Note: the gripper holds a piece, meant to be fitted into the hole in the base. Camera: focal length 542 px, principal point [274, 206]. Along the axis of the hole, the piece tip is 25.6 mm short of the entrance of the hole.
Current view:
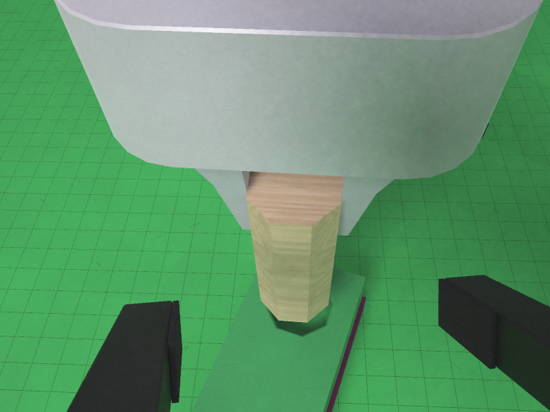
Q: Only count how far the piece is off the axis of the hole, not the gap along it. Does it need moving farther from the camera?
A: Yes.
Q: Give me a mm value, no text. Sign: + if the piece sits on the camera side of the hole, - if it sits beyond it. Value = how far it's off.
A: 7.4
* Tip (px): [295, 289]
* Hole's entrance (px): [300, 304]
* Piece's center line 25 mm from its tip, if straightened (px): [295, 256]
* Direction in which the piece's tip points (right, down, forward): [0.03, 0.54, 0.84]
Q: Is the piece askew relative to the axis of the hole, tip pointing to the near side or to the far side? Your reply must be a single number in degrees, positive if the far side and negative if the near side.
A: +7
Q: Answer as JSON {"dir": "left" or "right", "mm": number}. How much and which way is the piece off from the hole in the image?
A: {"dir": "left", "mm": 2.2}
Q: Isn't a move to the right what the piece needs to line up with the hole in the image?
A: Yes
